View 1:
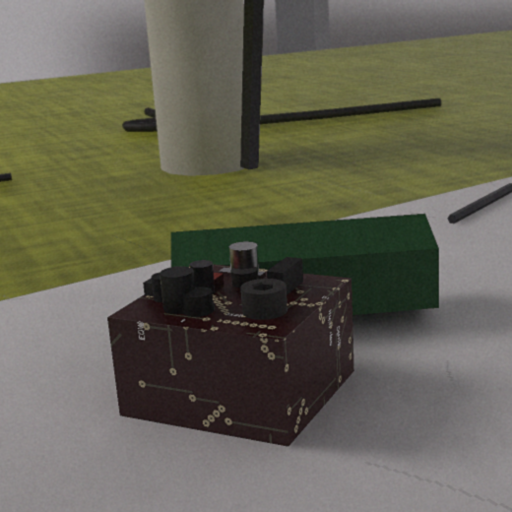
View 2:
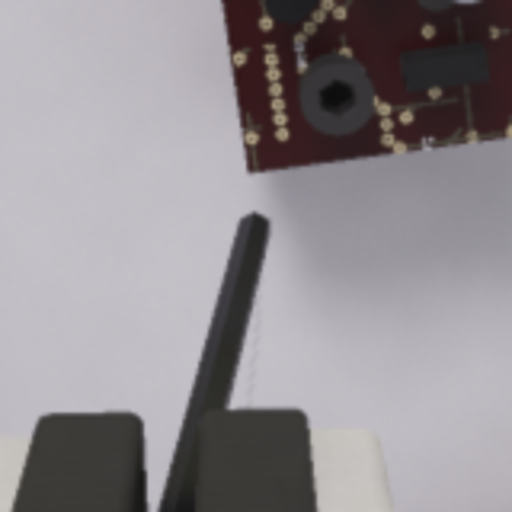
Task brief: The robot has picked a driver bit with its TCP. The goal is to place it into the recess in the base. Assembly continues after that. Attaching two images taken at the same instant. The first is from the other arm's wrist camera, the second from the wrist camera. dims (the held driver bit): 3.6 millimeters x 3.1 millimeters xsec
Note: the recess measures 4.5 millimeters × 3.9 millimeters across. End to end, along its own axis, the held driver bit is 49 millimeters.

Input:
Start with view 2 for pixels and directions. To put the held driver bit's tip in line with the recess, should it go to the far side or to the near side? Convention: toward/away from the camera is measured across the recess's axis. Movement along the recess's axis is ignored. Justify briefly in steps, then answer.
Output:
View 2: tip at [255, 225], recess at [337, 99]
View 1: tip at [249, 165], recess at [263, 286]
Let g be the gap along the axis, d the offset away from view 2's camera, and s the offset to the right in view 2
s ≈ -11.1 mm
In view 2 it looks 10.4 mm out along the axis: 0.27 g + 0.96 d + 0.12 s = 10.4
In view 1 it looks 21.4 mm out along the axis: 0.94 g - 0.16 d + 0.3 s = 21.4
Solving: g = 27.1 mm, d = 4.6 mm
Answer: near side

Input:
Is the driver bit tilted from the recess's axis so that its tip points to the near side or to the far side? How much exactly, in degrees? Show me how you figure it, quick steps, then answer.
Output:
Tip at [255, 225]
30 mm back along its center line: [205, 417]
If it were straight, that would be at [260, 351]
The difference has a component of 63.7 px to the far side
At about 11.02 px/mm, that's 63.7 / 11.02 = 5.8 mm
Its rear end leans asin(5.8 / 30) = 11° that way, so its tip points to the near side
Answer: 11° to the near side

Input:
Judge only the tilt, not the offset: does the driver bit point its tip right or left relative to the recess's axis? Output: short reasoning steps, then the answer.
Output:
Tip at [255, 225]
30 mm back along its center line: [205, 417]
If it were straight, that would be at [260, 351]
The difference has a component of 65.9 px left
At about 11.96 px/mm, that's 65.9 / 11.96 = 5.5 mm
Its rear end leans asin(5.5 / 30) = 11° that way, so its tip points right
Answer: right

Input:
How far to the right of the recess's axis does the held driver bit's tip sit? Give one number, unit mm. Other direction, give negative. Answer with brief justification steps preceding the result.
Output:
Tip at [255, 225], recess at [337, 99]
Gap along the axis ≈ 27.0 mm
Pushed straight in, it lands at [252, 147]
Its miss has a component of 91.2 px left
Scale that way ≈ 8.25 px/mm
Offset = 91.2 / 8.25 = 11.1 mm
Answer: -11.1

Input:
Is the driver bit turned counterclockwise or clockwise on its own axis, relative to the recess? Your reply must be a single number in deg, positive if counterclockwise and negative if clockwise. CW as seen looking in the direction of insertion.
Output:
-7

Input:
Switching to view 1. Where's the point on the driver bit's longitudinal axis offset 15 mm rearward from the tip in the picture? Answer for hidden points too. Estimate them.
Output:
[251, 85]

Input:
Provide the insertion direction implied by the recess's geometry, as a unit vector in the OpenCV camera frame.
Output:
[0.05, 0.94, 0.34]

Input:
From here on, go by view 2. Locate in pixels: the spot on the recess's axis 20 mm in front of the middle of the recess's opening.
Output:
[350, 148]

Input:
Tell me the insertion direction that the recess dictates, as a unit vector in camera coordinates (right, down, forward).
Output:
[0.01, -0.24, 0.97]

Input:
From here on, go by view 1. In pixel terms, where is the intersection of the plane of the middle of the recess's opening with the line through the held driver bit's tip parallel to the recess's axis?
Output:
[259, 308]
